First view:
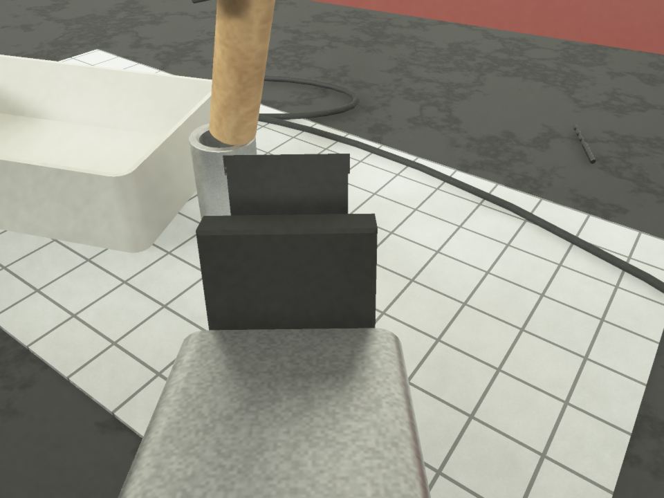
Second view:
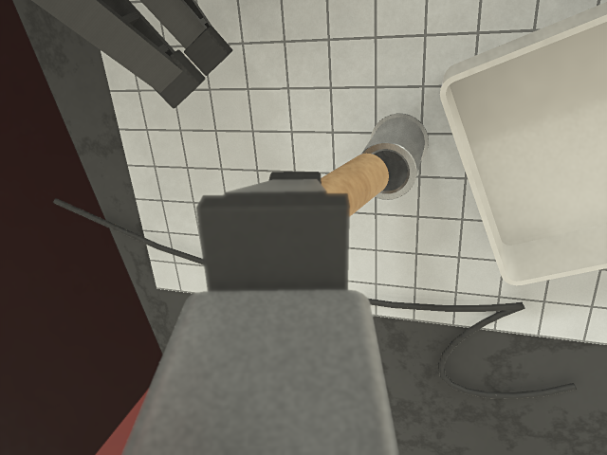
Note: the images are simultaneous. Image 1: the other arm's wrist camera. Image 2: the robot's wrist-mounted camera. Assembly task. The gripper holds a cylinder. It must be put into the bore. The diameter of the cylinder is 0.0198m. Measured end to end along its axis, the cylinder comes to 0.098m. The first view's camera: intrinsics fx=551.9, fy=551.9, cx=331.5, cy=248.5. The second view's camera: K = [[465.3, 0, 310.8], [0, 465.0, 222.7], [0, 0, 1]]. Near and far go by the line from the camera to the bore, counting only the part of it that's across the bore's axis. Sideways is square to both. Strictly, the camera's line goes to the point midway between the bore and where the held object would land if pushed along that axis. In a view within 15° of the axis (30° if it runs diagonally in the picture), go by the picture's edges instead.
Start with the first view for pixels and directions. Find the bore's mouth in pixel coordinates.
(222, 135)
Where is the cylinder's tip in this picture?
(232, 133)
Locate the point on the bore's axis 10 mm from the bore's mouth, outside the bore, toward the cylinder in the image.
(219, 114)
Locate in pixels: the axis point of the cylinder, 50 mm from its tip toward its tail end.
(244, 21)
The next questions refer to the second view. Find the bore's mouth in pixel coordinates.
(385, 171)
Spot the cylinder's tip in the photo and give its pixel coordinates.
(370, 172)
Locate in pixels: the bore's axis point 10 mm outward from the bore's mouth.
(382, 179)
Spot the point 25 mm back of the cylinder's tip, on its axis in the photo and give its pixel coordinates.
(346, 189)
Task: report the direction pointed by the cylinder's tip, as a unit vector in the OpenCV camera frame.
[0.51, -0.37, 0.77]
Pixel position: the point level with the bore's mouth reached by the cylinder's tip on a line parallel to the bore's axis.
(371, 170)
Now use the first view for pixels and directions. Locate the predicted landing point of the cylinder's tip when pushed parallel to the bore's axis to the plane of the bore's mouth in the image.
(233, 140)
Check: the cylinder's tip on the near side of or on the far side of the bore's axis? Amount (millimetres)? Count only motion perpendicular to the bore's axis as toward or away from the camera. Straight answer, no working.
near side, 5 mm
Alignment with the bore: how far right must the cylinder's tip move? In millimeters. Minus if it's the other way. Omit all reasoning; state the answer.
-4
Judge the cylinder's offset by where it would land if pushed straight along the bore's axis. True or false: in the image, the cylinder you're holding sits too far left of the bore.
False
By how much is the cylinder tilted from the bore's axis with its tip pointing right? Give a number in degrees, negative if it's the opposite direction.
-9
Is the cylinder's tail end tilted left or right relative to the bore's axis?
right
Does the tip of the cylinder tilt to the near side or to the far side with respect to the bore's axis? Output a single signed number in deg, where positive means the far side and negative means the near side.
11
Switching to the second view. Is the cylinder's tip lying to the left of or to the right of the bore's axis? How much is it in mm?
left, 6 mm
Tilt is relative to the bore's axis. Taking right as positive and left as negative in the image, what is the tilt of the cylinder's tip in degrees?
13°
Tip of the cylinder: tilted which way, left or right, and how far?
13° to the right
